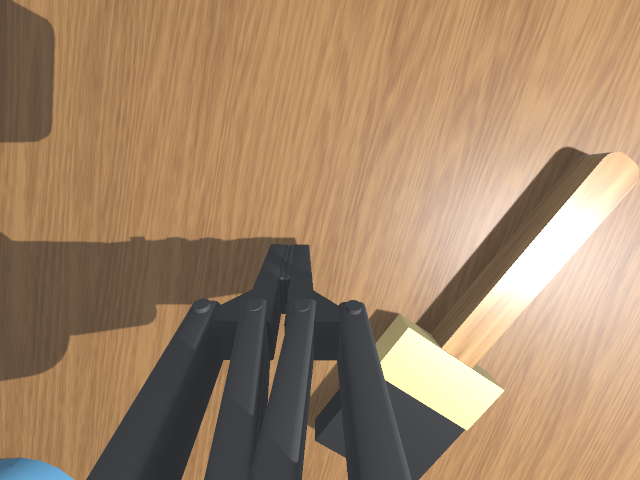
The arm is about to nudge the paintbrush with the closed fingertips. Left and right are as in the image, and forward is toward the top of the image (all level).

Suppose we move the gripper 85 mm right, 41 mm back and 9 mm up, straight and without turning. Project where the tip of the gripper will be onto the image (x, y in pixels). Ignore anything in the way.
[484, 355]

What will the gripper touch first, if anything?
The paintbrush
